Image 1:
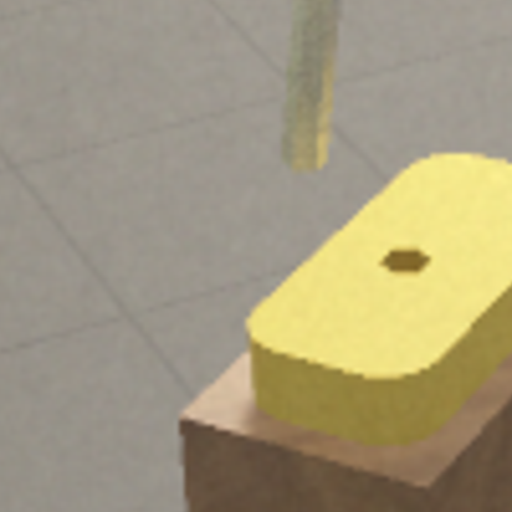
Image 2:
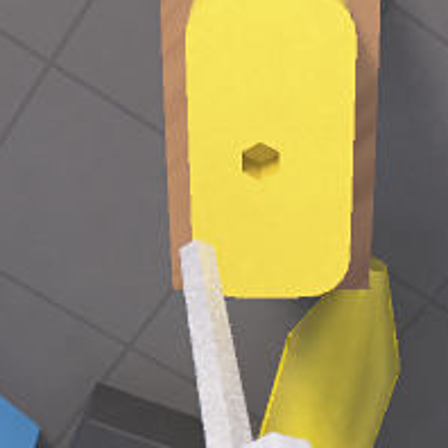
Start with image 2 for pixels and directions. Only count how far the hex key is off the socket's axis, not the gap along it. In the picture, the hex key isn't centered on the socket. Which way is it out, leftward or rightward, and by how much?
Leftward, 7.0 mm

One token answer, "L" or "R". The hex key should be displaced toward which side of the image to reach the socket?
R

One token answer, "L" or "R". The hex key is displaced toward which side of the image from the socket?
L

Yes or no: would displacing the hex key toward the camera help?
Yes

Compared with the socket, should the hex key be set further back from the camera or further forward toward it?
Further forward

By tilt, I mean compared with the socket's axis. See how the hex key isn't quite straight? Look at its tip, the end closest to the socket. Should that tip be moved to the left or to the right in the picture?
Right

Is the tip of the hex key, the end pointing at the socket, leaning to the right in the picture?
No
